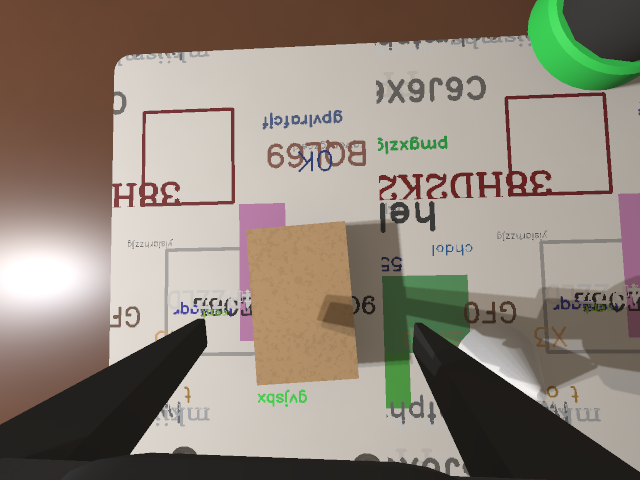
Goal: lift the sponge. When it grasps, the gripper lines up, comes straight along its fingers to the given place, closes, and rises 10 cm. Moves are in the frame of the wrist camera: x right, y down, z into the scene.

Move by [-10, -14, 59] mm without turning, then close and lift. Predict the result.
It's held firmly, and lifts cleanly.
